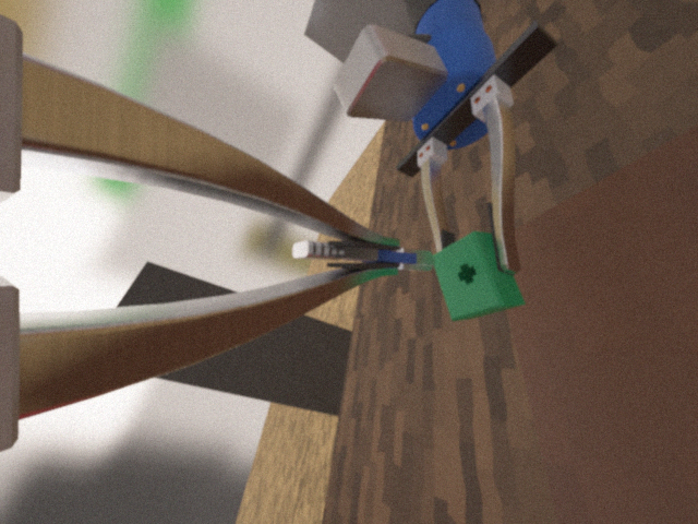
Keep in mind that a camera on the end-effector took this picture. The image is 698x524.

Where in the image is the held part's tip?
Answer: [429, 261]
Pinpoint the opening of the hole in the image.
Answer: [466, 273]
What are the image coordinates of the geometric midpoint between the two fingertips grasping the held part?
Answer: [389, 256]
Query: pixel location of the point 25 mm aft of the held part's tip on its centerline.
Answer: [392, 258]
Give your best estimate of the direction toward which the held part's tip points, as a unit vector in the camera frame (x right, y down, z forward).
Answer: [0.84, 0.06, 0.54]
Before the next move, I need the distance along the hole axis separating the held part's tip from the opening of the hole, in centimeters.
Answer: 1.5 cm
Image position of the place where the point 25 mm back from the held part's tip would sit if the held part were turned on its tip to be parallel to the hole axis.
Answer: [390, 260]
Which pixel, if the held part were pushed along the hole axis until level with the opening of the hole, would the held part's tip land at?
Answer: [448, 262]
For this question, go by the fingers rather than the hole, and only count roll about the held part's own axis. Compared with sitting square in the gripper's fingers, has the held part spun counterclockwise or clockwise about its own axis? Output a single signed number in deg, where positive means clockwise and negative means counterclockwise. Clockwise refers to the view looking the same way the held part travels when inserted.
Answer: -4
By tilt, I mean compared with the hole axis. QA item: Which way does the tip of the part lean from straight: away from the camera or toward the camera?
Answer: The tip leans 3° away from the camera.
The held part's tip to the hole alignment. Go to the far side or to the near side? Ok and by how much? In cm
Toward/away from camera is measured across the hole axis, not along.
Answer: near side, 1.1 cm
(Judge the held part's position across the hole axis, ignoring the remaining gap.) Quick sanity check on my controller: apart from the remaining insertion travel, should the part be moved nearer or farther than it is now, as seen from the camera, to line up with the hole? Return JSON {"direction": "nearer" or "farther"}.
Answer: {"direction": "nearer"}
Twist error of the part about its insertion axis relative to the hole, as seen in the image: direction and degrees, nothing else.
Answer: clockwise 23°
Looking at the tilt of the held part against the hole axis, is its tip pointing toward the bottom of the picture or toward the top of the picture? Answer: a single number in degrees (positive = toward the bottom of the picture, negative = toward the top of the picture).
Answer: 2
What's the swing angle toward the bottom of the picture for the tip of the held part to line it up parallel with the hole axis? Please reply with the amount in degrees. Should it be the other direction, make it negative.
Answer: -2
